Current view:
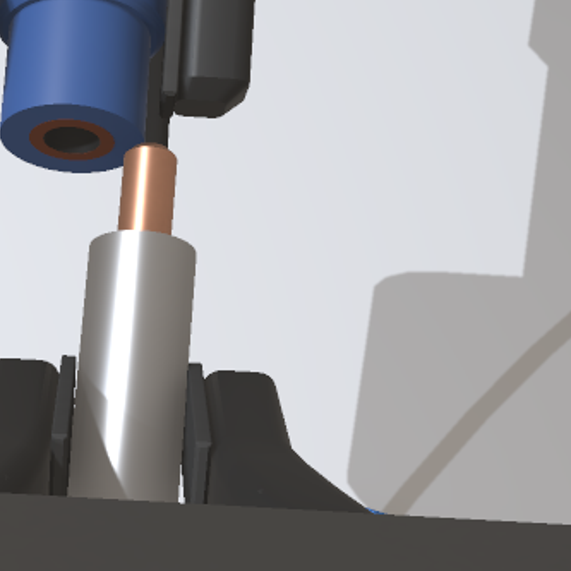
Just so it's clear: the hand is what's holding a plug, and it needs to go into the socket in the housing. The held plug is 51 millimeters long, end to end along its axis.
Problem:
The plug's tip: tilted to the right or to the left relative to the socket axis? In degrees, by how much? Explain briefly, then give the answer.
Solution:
Tip at (151, 151)
30 mm back along its center line: (127, 432)
If it were straight, that would be at (134, 430)
The difference has a component of 6.3 px to the left
At about 10.28 px/mm, that's 6.3 / 10.28 = 0.6 mm
Its rear end leans asin(0.6 / 30) = 1° that way, so its tip points to the right
Answer: right, 1 deg
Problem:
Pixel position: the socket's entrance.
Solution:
(71, 140)
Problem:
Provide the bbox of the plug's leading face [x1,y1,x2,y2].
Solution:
[132, 142, 169, 159]
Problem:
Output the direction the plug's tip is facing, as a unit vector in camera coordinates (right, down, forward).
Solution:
[0.09, -0.96, 0.25]
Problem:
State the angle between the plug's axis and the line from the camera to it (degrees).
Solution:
65 deg
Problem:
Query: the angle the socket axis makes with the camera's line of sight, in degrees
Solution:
63 deg
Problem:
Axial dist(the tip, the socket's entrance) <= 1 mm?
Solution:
yes
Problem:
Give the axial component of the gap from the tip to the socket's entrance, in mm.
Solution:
0.4 mm
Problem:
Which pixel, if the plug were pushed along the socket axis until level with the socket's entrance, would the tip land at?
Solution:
(151, 147)
